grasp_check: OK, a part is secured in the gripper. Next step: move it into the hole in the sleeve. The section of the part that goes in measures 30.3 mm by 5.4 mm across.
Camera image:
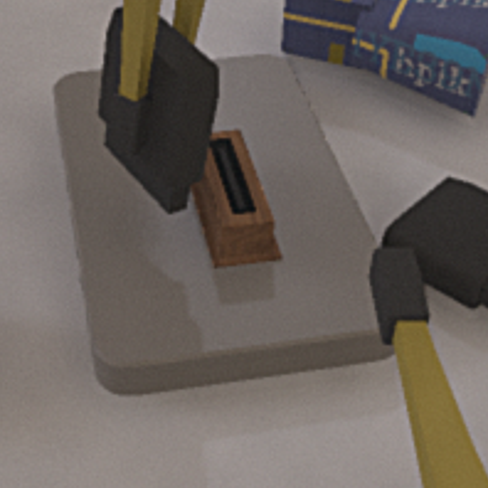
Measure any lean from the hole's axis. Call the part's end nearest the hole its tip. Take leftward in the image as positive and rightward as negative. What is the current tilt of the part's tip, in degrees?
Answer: 8.7°
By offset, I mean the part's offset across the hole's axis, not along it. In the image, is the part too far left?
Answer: Yes
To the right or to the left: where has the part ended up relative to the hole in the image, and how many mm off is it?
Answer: To the left, 22 mm
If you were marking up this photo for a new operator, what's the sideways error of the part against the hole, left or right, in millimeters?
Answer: Left, 22 mm
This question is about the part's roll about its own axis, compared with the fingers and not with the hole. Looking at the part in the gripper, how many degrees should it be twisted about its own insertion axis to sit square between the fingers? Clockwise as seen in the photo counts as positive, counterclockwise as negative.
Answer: -26.6°
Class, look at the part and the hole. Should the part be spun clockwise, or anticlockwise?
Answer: clockwise
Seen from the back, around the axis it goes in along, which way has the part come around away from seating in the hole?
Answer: Counterclockwise
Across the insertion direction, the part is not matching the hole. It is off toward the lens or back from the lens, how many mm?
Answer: Toward the lens, 3 mm.
